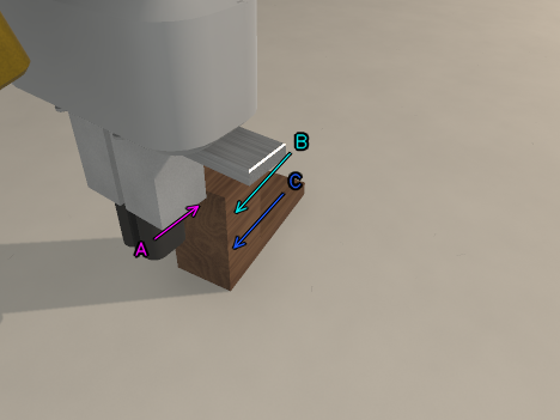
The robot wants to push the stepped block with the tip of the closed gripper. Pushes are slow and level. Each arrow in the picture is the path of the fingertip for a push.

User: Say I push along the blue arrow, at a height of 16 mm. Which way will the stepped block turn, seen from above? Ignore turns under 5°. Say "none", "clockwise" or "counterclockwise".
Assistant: clockwise
